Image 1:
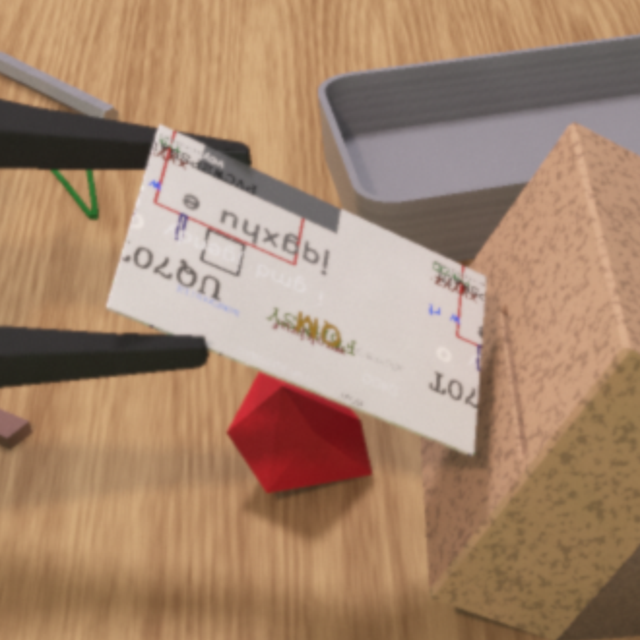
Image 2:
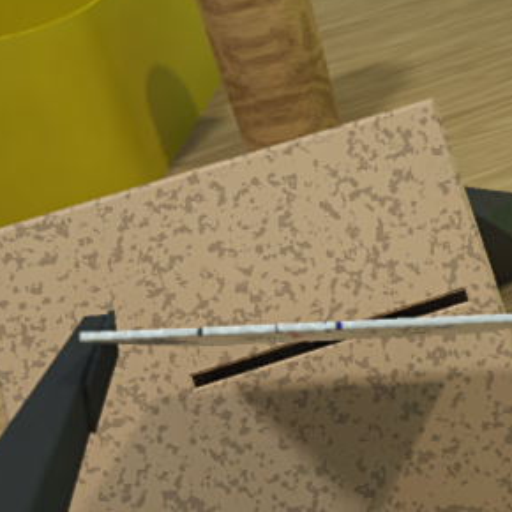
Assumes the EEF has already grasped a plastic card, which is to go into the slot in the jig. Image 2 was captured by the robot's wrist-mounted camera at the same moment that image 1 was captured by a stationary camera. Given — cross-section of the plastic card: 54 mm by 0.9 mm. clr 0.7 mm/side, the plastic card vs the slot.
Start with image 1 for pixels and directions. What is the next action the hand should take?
Turn the plastic card 15 deg counterclockwise, as seen from its rear end. Then guide it straight in.
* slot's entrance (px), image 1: (512, 377)
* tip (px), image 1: (479, 362)
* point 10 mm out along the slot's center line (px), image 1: (476, 361)
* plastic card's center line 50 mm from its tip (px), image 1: (288, 279)
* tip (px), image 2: (331, 337)
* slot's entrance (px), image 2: (331, 338)
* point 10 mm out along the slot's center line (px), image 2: (331, 339)
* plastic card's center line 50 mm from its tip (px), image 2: (330, 332)
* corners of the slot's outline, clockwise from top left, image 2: (191, 376), (465, 289), (468, 301), (195, 388)
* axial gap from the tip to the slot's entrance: 9.2 mm
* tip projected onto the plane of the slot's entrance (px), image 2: (331, 337)
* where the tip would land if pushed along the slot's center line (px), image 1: (513, 376)
